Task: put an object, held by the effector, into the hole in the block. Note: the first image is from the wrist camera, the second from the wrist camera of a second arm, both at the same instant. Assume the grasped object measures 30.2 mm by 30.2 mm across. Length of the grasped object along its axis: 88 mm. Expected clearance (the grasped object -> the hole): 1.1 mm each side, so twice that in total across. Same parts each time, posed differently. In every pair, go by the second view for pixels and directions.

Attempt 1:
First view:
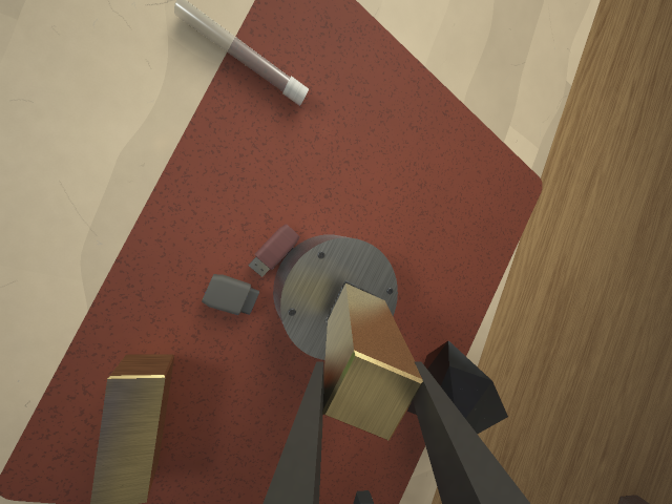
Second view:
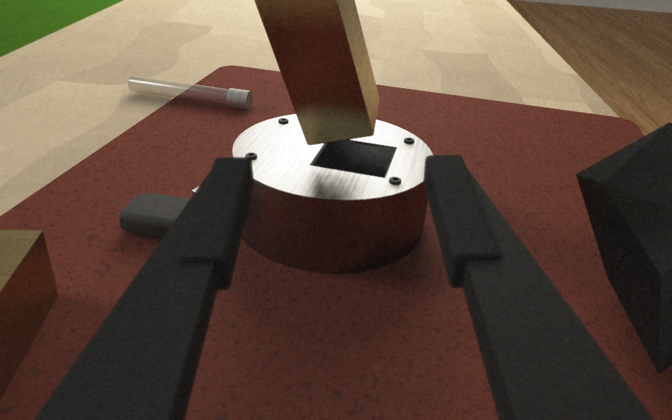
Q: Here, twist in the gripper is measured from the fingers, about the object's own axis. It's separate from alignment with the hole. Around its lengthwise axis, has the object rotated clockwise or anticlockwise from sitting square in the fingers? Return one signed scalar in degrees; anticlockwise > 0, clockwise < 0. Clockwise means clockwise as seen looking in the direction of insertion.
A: -24.8

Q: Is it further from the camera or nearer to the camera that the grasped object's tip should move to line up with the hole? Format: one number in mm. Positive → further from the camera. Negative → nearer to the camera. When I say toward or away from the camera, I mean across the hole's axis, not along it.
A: -3
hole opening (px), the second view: (355, 155)
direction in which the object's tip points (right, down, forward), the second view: [0.27, 0.74, 0.61]

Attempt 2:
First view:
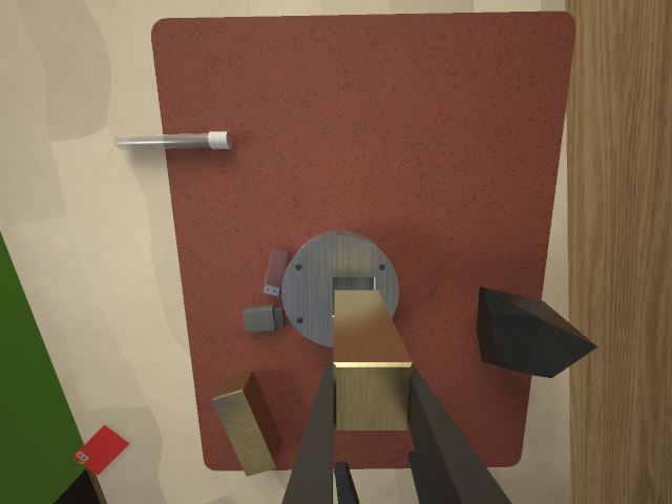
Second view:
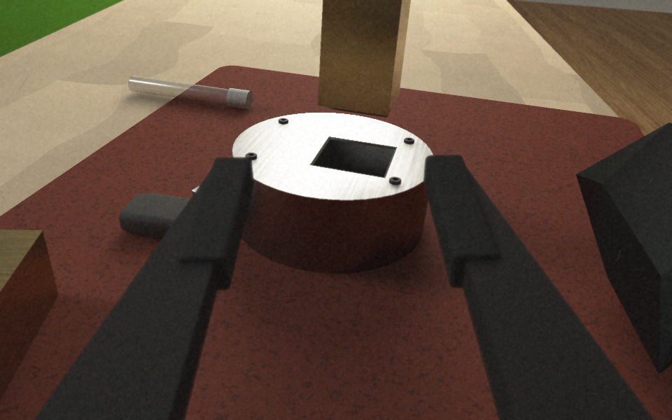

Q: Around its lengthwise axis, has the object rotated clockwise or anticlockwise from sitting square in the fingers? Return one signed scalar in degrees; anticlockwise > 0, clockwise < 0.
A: 0.0

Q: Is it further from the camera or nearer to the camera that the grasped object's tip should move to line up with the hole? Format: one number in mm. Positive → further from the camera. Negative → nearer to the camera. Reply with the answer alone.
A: 0
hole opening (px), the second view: (355, 155)
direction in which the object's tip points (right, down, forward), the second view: [-0.06, 0.86, 0.51]

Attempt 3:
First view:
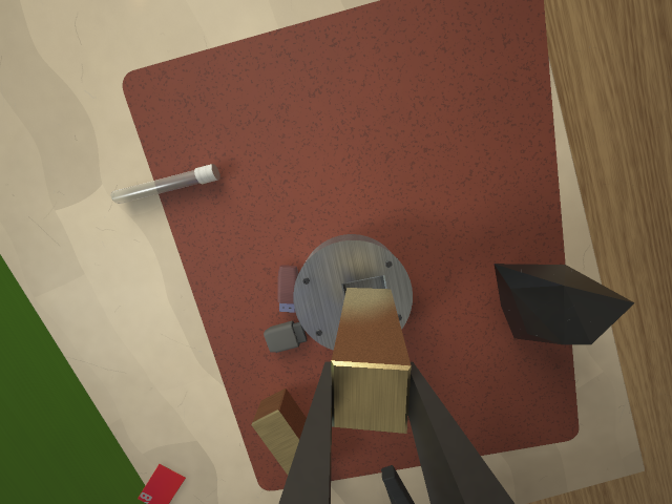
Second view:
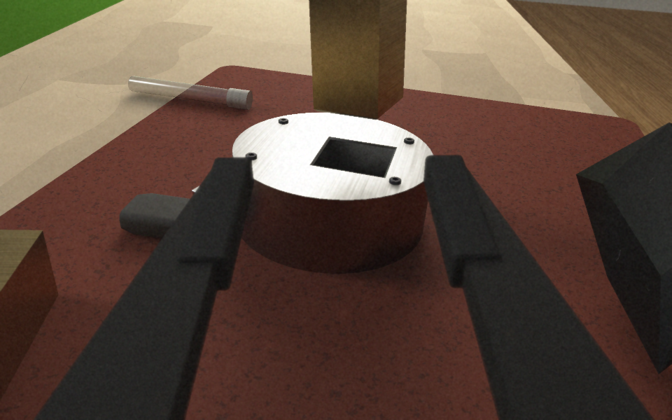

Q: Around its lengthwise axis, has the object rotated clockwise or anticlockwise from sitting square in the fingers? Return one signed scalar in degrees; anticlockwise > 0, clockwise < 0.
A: 0.1

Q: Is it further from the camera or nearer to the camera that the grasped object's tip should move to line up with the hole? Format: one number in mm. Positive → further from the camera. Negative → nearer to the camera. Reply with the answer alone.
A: -3
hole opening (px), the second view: (355, 155)
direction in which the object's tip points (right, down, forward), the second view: [0.02, 0.87, 0.50]
